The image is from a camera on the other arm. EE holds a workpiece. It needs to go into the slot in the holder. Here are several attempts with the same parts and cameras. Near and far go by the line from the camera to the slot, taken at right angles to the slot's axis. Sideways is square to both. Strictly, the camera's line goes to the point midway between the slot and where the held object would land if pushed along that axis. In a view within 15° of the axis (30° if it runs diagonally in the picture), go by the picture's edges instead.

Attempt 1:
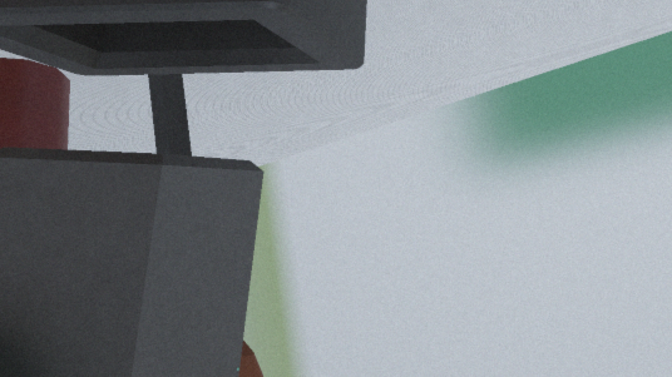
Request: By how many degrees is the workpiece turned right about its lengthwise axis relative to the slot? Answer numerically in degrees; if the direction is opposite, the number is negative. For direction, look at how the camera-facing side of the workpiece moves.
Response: -15
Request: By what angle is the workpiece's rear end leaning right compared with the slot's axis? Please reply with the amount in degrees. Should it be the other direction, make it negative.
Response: -2
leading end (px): [131, 153]
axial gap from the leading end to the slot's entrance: 9.6 mm

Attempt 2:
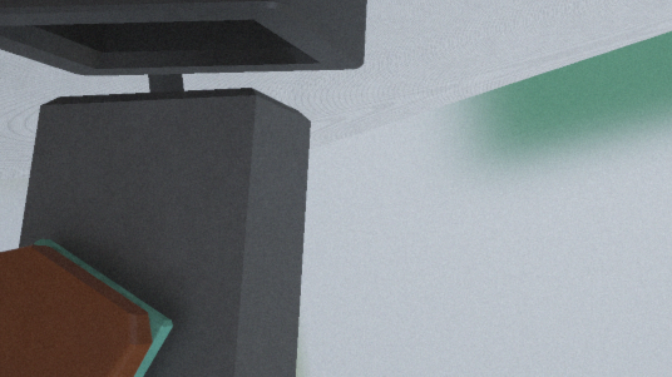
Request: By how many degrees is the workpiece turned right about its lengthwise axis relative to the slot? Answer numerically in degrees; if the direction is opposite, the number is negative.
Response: -2
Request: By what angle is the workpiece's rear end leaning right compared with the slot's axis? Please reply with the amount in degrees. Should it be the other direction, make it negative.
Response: 0
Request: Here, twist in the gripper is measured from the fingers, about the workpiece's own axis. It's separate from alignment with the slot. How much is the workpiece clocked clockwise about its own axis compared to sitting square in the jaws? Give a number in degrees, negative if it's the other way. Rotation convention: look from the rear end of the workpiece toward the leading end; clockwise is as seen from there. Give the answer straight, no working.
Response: +6
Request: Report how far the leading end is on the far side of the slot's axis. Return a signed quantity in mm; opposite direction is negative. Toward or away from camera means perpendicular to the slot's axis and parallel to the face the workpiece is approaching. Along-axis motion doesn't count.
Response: +0.1
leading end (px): [186, 104]
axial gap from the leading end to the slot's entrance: 5.1 mm

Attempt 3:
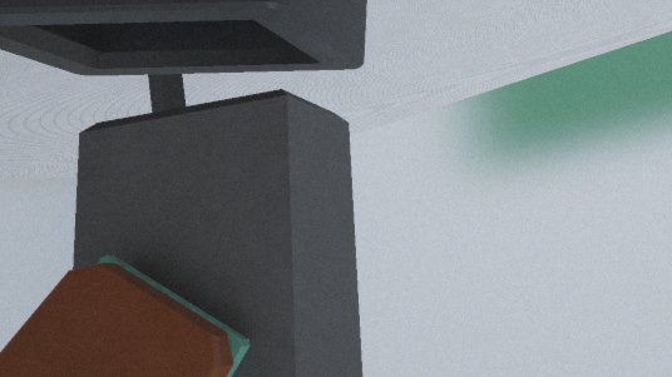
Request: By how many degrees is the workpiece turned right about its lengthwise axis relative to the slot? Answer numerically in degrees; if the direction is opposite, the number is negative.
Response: -7
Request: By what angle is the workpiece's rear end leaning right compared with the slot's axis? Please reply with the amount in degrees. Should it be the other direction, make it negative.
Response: +5
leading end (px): [222, 117]
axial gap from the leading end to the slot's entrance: 6.4 mm

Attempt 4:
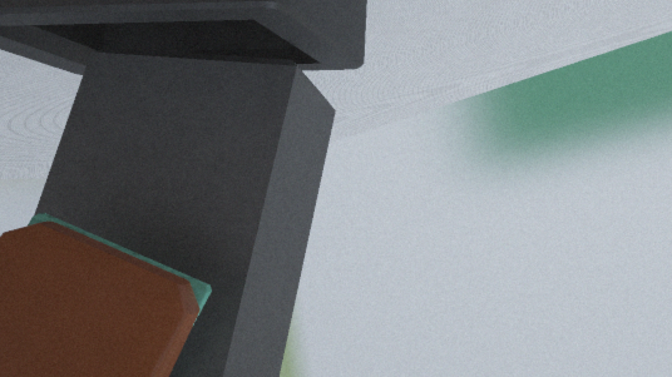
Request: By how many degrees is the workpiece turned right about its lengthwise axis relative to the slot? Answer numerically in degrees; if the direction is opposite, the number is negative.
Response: +1
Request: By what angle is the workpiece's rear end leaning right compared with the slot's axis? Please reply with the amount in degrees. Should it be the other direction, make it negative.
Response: -9
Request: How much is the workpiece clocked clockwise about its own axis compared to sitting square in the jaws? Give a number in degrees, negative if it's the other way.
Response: -10
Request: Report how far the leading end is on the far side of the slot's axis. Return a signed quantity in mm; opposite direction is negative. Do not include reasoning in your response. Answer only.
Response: +2.0
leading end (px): [224, 74]
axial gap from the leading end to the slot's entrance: 1.8 mm

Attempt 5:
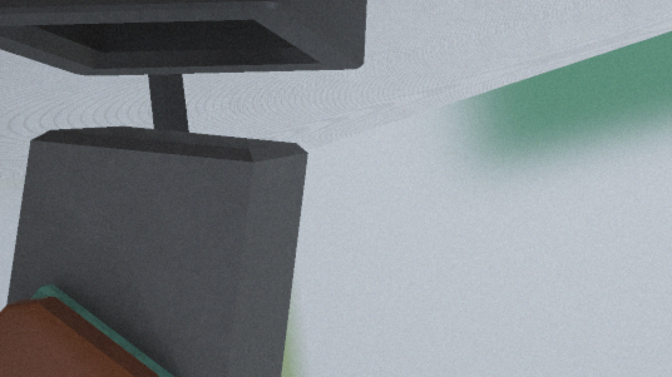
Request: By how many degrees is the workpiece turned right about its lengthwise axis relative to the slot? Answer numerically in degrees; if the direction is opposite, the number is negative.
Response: 0
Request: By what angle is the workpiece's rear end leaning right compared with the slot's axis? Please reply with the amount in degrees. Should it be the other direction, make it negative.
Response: -1
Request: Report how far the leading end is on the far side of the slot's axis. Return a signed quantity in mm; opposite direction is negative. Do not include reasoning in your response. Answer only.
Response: -1.3
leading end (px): [181, 136]
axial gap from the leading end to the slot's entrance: 8.2 mm
